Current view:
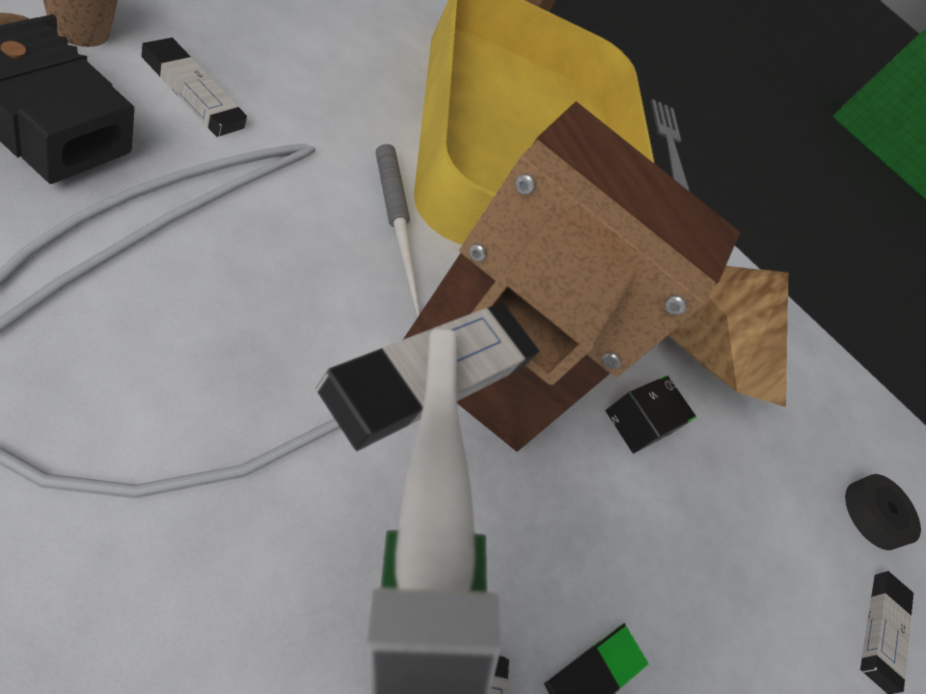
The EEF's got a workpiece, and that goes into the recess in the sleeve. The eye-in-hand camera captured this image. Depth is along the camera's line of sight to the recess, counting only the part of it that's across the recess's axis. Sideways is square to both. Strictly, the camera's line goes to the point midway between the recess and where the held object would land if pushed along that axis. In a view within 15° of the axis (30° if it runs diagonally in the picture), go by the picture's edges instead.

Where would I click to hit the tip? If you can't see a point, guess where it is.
(514, 334)

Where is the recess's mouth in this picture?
(528, 331)

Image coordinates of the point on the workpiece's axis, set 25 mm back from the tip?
(445, 364)

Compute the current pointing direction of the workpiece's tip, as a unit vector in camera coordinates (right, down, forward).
[0.67, -0.28, 0.69]

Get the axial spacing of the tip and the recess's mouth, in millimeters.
6

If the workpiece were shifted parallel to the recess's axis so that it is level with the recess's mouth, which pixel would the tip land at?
(524, 320)

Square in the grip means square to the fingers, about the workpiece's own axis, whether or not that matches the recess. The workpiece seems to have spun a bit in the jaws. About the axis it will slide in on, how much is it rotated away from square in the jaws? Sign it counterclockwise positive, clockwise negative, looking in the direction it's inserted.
-23°

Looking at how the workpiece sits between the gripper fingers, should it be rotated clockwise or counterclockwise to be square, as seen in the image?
Counterclockwise

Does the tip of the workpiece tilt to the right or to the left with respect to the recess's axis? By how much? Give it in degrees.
19° right

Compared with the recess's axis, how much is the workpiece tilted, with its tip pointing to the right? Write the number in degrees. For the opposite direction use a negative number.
19

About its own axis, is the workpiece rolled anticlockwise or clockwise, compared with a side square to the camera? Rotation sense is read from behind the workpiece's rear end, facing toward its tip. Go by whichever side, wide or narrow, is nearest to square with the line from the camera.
anticlockwise

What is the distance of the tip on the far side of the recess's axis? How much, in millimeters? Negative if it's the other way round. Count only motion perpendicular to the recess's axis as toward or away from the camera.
-2

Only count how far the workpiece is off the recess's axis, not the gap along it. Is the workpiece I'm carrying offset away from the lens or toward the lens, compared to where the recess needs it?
It's offset toward the lens.

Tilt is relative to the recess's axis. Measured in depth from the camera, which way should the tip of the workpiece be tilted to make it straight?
Toward the camera

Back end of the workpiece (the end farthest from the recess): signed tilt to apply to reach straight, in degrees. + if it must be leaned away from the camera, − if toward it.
7°

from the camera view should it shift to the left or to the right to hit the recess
to the right

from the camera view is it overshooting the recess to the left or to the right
to the left
